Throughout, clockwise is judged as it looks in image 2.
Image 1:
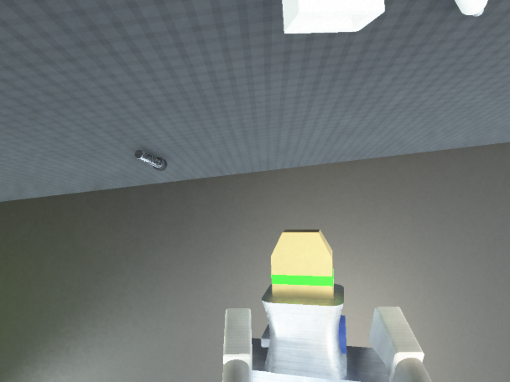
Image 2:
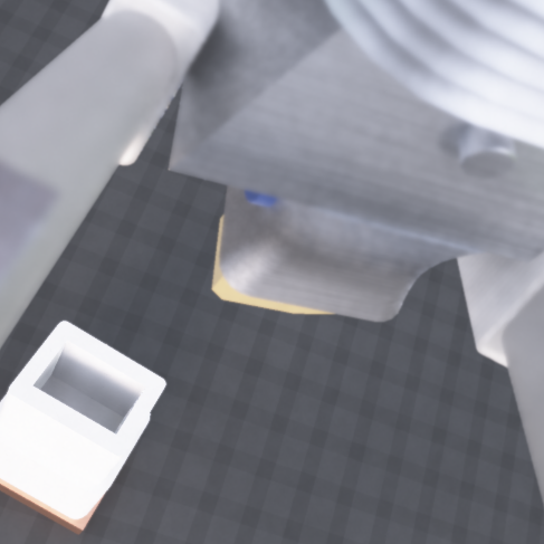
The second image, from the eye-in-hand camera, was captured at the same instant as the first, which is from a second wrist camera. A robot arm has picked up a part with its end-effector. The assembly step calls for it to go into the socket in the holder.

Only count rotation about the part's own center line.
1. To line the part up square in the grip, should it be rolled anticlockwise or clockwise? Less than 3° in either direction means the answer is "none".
Clockwise
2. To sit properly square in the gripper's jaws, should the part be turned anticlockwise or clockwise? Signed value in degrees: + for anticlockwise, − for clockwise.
-15
